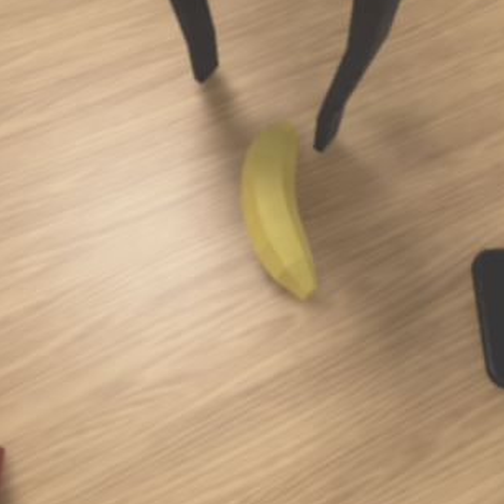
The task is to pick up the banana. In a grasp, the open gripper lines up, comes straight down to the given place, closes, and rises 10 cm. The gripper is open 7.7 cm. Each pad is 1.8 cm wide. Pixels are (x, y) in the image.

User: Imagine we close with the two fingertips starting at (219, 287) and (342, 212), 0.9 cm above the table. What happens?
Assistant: It's held firmly, and lifts cleanly.
